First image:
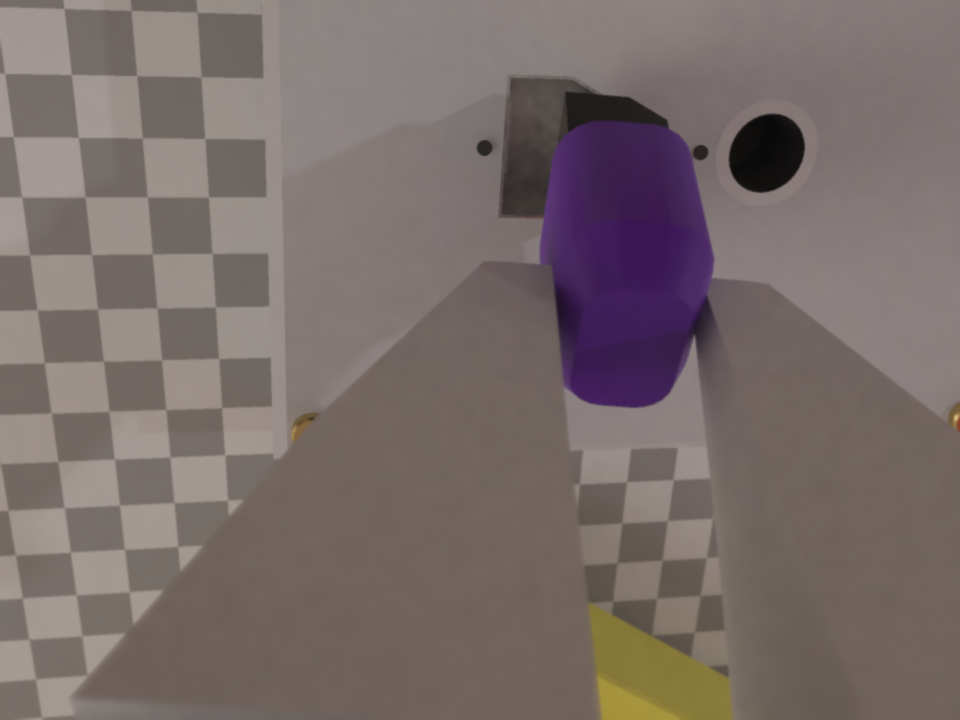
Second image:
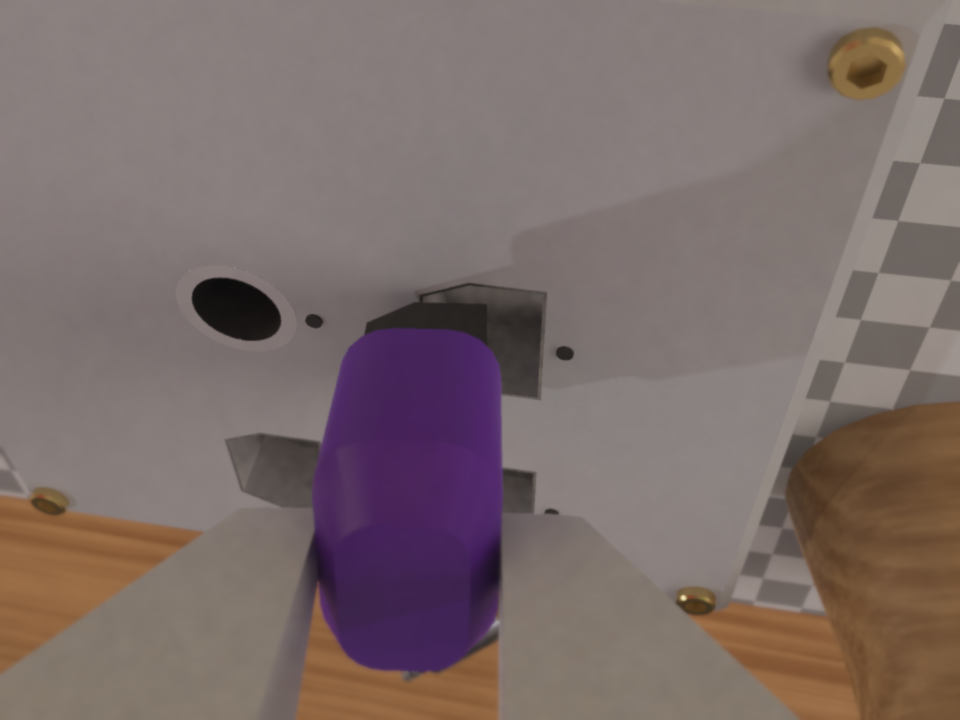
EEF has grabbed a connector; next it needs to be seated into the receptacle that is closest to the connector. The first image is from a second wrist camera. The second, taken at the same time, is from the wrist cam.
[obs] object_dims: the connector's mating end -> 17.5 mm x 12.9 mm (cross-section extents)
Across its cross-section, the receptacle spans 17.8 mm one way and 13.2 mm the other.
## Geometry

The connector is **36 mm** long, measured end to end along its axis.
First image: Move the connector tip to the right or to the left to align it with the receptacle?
left
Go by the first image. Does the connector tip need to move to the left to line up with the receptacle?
yes
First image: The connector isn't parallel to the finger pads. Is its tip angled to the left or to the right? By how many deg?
0 deg
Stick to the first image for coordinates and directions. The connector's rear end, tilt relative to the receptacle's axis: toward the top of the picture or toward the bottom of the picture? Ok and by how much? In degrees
19 deg down
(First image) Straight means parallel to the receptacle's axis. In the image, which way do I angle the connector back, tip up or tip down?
Tip down
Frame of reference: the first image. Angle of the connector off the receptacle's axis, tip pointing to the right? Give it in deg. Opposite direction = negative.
10
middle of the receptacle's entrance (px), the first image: [555, 149]
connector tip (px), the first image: [606, 157]
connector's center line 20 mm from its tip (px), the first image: [617, 254]
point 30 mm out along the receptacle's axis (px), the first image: [620, 215]
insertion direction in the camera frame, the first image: [-0.16, -0.41, 0.90]
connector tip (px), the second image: [426, 371]
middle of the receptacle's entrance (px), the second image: [482, 341]
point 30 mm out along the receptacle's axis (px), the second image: [428, 575]
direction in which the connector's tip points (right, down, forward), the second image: [0.01, -0.51, 0.86]
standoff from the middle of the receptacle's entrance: 5.1 mm
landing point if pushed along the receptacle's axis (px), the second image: [436, 337]
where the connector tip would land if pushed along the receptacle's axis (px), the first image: [596, 148]
